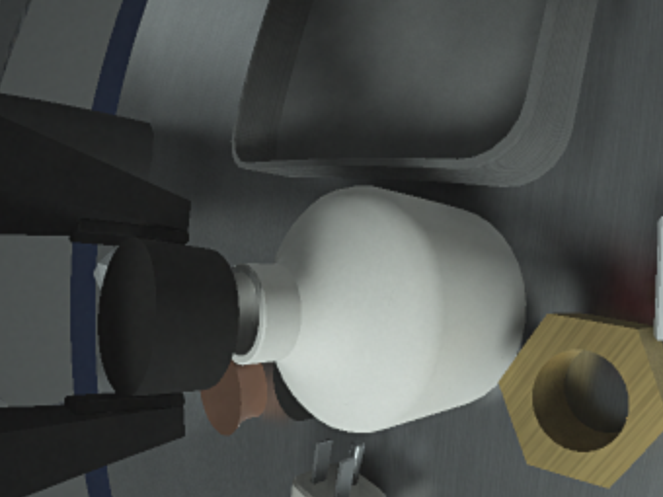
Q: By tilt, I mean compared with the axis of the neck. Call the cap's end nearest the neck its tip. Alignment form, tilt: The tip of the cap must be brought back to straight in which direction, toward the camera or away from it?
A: The tip must be brought back 7° toward the camera.
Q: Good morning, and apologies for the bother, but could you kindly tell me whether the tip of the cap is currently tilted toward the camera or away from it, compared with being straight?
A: Away
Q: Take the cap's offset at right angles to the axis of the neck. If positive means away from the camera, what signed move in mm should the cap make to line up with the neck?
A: +1.8 mm
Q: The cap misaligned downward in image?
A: Yes
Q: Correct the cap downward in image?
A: No
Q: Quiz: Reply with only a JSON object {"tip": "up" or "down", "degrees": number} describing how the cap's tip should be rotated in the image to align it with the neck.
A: {"tip": "up", "degrees": 5}
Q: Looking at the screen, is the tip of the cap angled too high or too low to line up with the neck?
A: Too low
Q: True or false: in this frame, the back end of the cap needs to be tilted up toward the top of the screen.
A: False
